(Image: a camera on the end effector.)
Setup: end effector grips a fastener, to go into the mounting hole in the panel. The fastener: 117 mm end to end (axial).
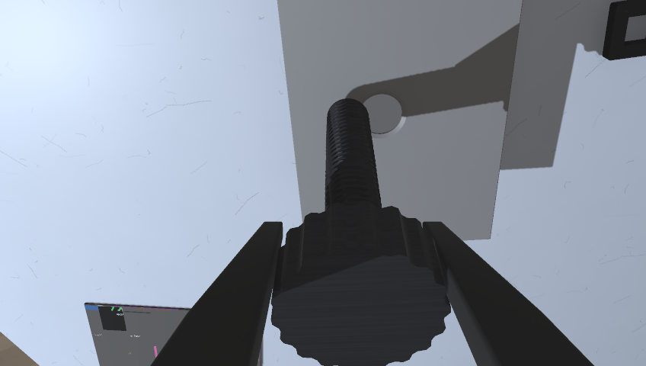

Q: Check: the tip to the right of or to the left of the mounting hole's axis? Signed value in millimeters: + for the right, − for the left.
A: -16
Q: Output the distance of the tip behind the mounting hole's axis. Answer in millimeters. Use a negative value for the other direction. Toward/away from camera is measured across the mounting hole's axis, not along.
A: -6
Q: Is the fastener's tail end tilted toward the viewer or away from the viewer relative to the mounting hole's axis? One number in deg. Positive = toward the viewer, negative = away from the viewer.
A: -4
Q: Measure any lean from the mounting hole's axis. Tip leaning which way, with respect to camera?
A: Toward the camera.
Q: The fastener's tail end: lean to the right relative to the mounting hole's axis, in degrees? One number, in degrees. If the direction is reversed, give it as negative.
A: -1
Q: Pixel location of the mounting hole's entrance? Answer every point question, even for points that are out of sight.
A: x=380, y=115
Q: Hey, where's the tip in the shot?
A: x=347, y=116
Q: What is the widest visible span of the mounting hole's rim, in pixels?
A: 43 px
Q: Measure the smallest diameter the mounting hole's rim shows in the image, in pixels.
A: 39 px
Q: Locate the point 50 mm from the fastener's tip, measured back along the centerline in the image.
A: x=351, y=176
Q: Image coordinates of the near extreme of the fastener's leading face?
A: x=344, y=99
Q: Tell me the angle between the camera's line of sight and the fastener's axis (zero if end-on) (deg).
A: 27 degrees
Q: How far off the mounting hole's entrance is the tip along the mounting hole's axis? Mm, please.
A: 9 mm
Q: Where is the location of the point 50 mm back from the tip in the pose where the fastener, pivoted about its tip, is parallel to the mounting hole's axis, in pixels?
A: x=352, y=169
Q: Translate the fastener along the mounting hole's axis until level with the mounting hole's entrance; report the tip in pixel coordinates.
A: x=346, y=109
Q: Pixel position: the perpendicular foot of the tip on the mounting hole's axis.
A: x=382, y=123
